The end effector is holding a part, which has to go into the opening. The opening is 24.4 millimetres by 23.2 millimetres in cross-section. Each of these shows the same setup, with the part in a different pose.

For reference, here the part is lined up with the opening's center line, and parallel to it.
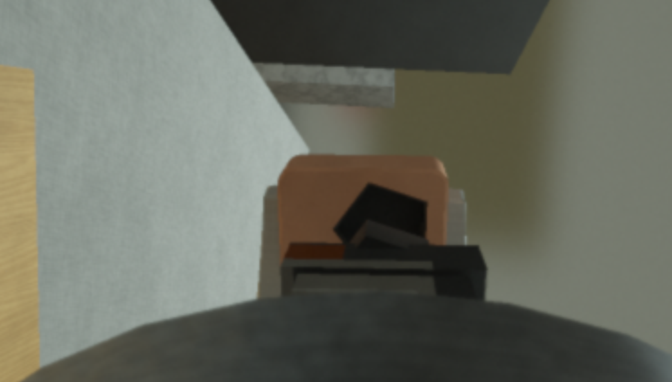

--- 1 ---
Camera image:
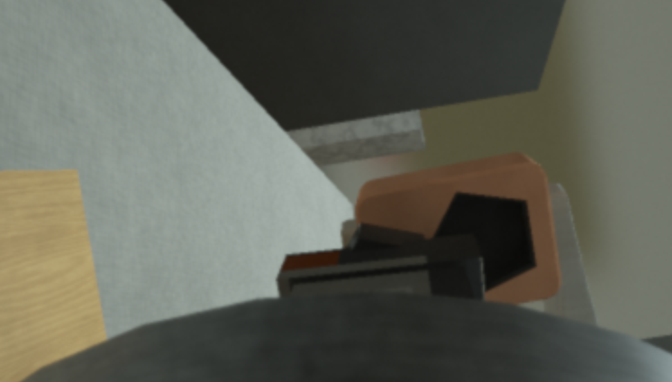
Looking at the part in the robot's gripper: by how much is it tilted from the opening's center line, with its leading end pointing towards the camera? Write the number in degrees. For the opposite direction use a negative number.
+4.3

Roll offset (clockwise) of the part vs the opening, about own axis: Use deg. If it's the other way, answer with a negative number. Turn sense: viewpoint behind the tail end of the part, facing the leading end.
+4.2

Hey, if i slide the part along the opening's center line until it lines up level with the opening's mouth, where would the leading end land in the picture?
(384, 259)

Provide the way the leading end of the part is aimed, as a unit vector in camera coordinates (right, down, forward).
[0.03, -0.31, 0.95]

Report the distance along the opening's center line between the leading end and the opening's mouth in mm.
5.0 mm

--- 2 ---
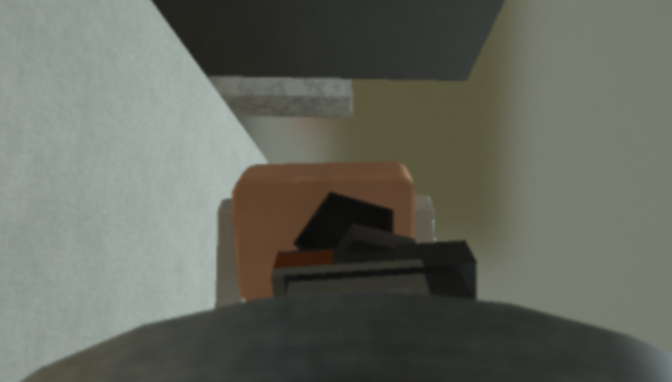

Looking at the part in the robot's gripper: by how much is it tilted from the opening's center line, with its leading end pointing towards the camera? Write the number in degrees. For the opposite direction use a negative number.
0.0

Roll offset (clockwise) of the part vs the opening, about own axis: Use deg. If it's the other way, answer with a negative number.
-2.3

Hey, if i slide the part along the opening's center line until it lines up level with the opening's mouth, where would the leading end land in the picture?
(369, 248)

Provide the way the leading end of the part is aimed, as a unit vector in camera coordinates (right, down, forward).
[-0.03, -0.29, 0.96]

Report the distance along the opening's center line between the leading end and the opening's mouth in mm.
14.0 mm

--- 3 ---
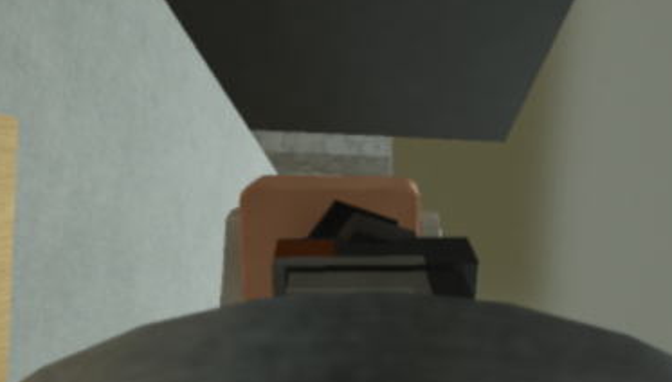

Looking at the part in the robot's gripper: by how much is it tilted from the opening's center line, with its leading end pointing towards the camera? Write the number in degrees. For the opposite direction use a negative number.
+8.6

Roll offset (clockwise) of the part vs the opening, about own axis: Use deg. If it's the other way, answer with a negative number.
0.0

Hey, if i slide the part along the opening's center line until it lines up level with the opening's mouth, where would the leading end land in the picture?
(371, 244)

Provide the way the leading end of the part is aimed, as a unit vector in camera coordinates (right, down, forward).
[-0.04, -0.35, 0.93]

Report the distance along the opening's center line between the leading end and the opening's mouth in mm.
13.1 mm

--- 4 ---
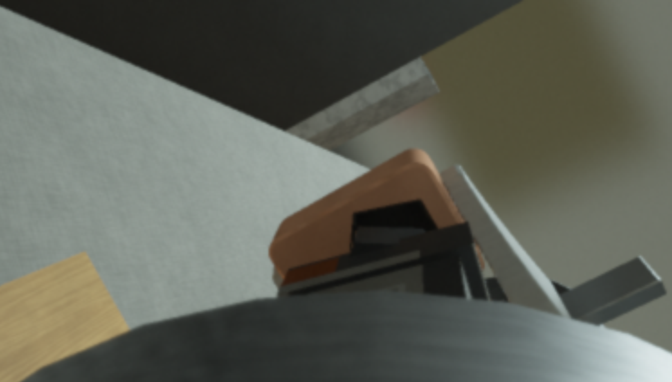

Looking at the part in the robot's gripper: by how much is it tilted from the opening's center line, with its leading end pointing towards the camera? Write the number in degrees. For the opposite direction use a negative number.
-0.1

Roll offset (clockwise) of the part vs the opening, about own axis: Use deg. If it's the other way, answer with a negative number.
+13.3

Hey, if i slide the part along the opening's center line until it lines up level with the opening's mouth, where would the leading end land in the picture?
(389, 254)

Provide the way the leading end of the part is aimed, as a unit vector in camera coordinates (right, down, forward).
[0.07, -0.31, 0.95]

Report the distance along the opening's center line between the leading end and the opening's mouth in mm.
7.4 mm

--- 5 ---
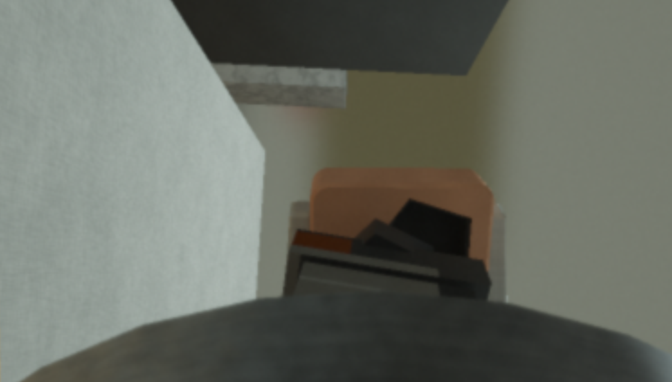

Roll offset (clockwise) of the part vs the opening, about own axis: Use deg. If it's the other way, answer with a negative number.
+8.5

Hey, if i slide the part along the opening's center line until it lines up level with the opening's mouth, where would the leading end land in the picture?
(380, 248)

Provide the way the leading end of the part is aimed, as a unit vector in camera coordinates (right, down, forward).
[0.03, -0.31, 0.95]

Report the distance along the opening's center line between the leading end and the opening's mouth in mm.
11.5 mm

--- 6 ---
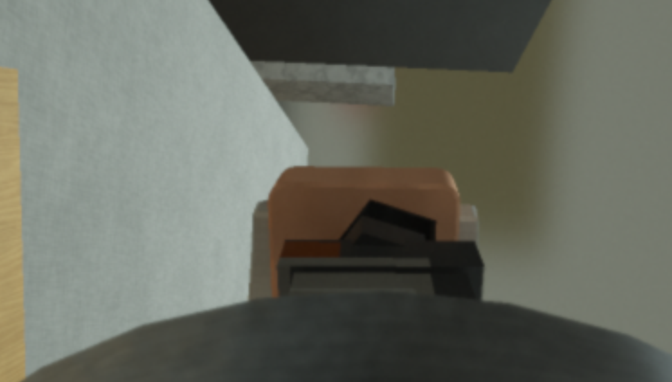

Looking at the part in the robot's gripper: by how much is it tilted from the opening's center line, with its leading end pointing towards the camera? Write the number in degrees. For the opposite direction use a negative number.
+1.5

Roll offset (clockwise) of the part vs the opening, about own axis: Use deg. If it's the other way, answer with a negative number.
0.0

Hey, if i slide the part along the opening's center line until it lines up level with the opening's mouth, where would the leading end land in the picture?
(379, 252)

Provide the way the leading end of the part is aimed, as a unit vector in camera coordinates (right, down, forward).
[0.01, -0.33, 0.94]

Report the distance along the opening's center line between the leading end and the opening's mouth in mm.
5.8 mm

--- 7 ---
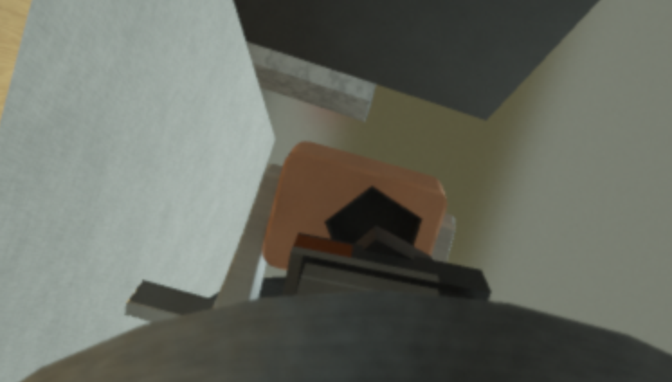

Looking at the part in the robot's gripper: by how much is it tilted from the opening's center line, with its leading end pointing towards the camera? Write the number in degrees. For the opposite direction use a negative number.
-1.6

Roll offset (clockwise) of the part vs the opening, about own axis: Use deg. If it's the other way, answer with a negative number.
-4.1

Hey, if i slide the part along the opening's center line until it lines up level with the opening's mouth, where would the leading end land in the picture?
(381, 237)

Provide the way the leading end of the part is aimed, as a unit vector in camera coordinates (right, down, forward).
[0.02, -0.26, 0.97]

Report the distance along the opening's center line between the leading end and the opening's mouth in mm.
26.4 mm
